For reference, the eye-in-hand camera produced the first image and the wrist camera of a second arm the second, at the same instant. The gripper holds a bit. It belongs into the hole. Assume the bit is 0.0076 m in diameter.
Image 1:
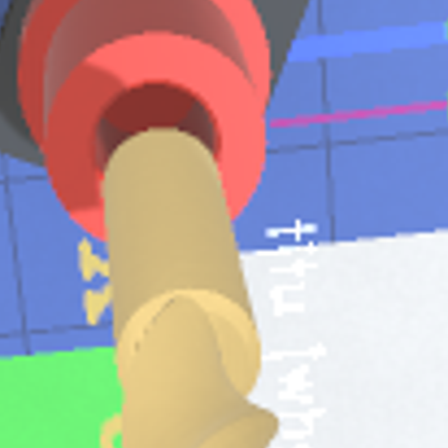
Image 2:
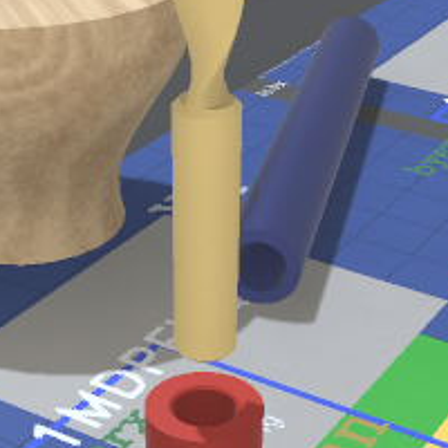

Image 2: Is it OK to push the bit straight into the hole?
Yes. It's lined up and straight, so slide it straight in.

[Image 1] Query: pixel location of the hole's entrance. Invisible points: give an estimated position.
(155, 145)

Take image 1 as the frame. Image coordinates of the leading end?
(161, 183)

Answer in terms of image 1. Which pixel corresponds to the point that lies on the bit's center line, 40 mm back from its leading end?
(199, 427)

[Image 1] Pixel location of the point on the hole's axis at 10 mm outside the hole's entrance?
(162, 189)

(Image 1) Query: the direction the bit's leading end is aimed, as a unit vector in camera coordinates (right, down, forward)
[0.00, -0.45, 0.89]

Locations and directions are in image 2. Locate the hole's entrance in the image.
(204, 405)

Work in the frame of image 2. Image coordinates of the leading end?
(205, 348)

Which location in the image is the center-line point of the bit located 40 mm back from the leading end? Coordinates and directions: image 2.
(207, 20)

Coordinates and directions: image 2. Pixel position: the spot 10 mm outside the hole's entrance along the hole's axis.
(204, 338)

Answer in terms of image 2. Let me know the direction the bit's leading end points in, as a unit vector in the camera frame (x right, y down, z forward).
[-0.03, 0.80, 0.60]

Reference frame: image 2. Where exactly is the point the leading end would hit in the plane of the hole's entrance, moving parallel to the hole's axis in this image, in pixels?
(204, 405)

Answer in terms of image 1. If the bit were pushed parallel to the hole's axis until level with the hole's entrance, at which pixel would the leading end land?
(155, 146)
